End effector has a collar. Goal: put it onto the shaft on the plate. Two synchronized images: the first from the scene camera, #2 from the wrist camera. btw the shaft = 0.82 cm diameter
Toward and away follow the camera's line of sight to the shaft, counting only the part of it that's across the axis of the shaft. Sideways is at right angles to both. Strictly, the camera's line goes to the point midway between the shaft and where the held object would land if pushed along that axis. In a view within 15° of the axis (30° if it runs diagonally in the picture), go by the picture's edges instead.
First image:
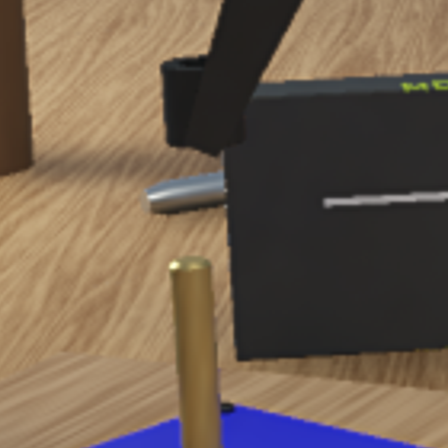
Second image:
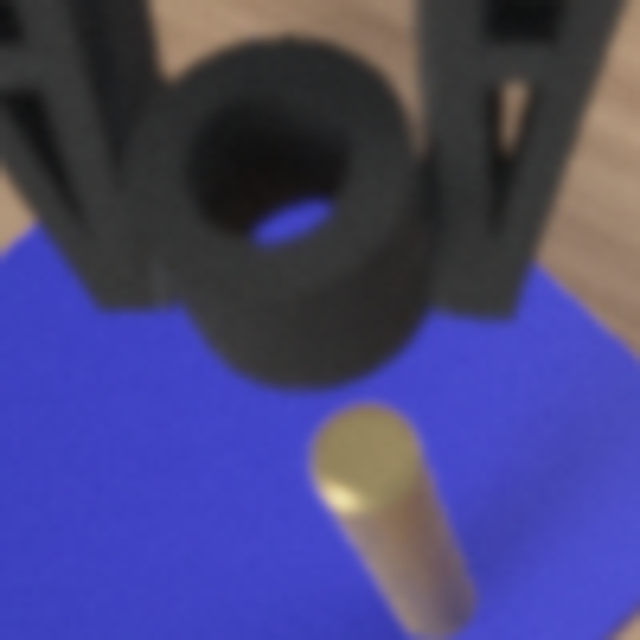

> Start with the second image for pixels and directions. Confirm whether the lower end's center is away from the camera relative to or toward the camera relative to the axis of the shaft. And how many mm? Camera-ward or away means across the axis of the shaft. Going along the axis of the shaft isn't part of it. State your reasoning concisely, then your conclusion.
The second image: lower end at [313, 273], shaft at [363, 453]
The first image: lower end at [206, 141], shaft at [190, 260]
Let g be the gap along the axis, d the offset away from the second image's camera, and s the offset to the right in the second image
s ≈ 1.9 mm
In the second image it looks 11.0 mm out along the axis: 0.32 g + 0.95 d - 0.02 s = 11.0
In the first image it looks 22.3 mm out along the axis: 0.97 g + 0.1 d - 0.22 s = 22.3
Solving: g = 23.0 mm, d = 3.9 mm
Answer: away, 3.9 mm
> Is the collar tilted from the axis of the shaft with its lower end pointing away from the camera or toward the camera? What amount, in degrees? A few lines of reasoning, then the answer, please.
Lower end at [313, 273]
10 mm back along its center line: [283, 203]
If it were straight, that would be at [283, 203]
The difference has a component of 0.0 px toward the camera
At about 16.18 px/mm, that's 0.0 / 16.18 = 0.0 mm
Its tail end leans asin(0.0 / 10) = 0° that way
Answer: 0 degrees
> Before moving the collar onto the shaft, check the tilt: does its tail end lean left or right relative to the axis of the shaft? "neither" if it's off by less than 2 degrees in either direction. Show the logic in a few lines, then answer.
Lower end at [313, 273]
10 mm back along its center line: [283, 203]
If it were straight, that would be at [283, 203]
The difference has a component of 0.0 px left
At about 18.5 px/mm, that's 0.0 / 18.5 = 0.0 mm
Its tail end leans asin(0.0 / 10) = 0° that way
Answer: neither
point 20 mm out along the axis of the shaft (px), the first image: [183, 157]
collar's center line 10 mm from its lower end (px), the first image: [202, 89]
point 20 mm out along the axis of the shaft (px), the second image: [317, 359]
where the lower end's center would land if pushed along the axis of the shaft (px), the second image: [365, 394]
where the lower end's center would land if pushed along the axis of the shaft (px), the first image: [213, 258]
